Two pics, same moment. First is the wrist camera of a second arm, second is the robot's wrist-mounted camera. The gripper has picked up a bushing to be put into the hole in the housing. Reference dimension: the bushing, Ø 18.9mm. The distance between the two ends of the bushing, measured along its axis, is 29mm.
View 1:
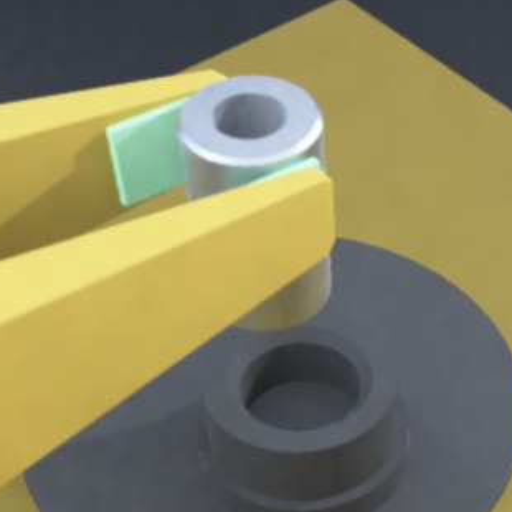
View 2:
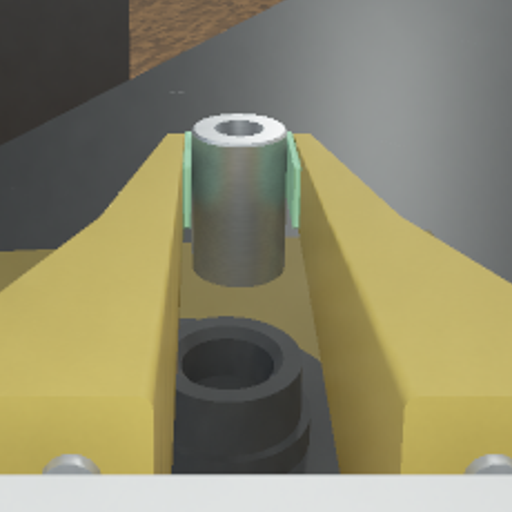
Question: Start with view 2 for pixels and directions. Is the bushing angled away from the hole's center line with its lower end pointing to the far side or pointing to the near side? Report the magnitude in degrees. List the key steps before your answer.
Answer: If it were straight, the bushing would be seen about 63° from end-on
It's seen about 63° from end-on
Its back end leans 63 - 63 = 0°
Answer: 0°
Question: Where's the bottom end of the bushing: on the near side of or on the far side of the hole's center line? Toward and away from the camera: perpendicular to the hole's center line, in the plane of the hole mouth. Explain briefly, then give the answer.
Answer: View 2: lower end at [238, 264], hole at [227, 355]
View 1: lower end at [267, 285], hole at [299, 377]
Let g be the gap along the axis, d the offset away from view 2's camera, and s the offset to the right in view 2
s ≈ 2.1 mm
In view 2 it looks 17.6 mm out along the axis: 0.84 g + 0.54 d = 17.6
In view 1 it looks -3.6 mm across the axis (right is positive): 0.89 d + 0.45 s = -3.6
Solving: g = 24.2 mm, d = -5.1 mm
Answer: Near side
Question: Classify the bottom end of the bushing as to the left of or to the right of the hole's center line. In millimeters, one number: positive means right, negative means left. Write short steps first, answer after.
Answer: Lower end at [238, 264], hole at [227, 355]
Gap along the axis ≈ 24.2 mm
Pushed straight in, it lands at [237, 369]
Its miss has a component of 9.8 px right
Scale that way ≈ 4.7 px/mm
Offset = 9.8 / 4.7 = 2.1 mm
Answer: 2.1
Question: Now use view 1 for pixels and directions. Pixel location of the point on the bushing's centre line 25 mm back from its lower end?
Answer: [252, 143]
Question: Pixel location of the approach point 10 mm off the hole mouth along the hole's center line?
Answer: [295, 333]
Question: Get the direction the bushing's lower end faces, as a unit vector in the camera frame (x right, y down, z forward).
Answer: [-0.03, 0.59, 0.81]
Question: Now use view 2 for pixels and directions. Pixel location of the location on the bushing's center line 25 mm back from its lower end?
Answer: [239, 148]
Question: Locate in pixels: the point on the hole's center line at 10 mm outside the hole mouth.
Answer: [227, 314]
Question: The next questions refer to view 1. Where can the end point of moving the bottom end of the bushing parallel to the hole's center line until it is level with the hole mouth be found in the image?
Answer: [279, 397]
